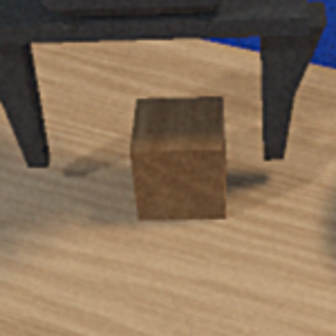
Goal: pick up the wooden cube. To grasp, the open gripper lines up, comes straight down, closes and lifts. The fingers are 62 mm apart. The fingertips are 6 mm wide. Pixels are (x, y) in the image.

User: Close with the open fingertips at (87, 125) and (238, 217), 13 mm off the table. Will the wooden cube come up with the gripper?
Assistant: No
